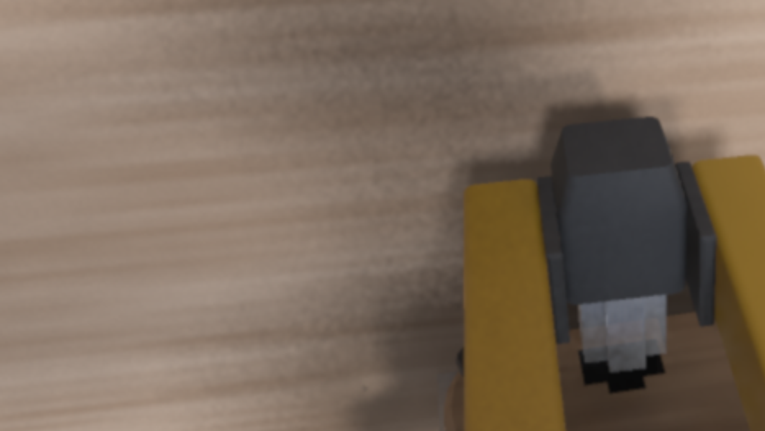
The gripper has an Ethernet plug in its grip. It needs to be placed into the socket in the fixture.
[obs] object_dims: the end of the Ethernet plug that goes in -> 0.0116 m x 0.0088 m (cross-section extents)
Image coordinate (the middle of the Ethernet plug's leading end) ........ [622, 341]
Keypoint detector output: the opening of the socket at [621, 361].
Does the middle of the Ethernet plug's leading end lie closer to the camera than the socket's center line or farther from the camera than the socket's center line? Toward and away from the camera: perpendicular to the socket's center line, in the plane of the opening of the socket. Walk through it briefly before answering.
Tip at [622, 341], socket at [621, 361]
Gap along the axis ≈ 4.9 mm
Pushed straight in, it lands at [623, 364]
Its miss has a component of 3.2 px closer to the camera
Scale that way ≈ 5.12 px/mm
Offset = 3.2 / 5.12 = 0.6 mm
Answer: Closer
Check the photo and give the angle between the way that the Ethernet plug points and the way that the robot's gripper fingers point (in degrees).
87 degrees
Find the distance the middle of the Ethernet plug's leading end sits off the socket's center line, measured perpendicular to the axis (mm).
0.7 mm
